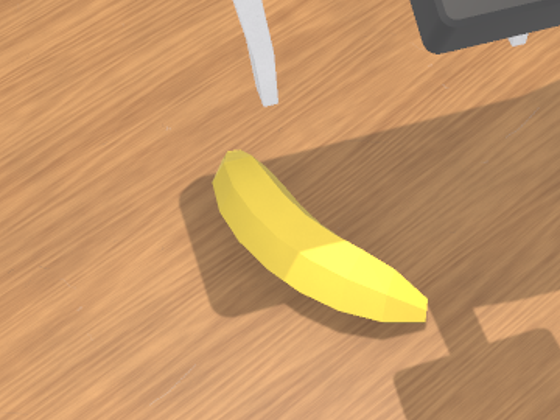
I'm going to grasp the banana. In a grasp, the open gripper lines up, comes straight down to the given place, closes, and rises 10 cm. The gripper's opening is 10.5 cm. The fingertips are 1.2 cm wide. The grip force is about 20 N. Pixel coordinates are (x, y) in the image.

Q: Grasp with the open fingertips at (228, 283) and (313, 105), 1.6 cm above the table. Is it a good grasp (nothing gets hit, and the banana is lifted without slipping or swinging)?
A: No
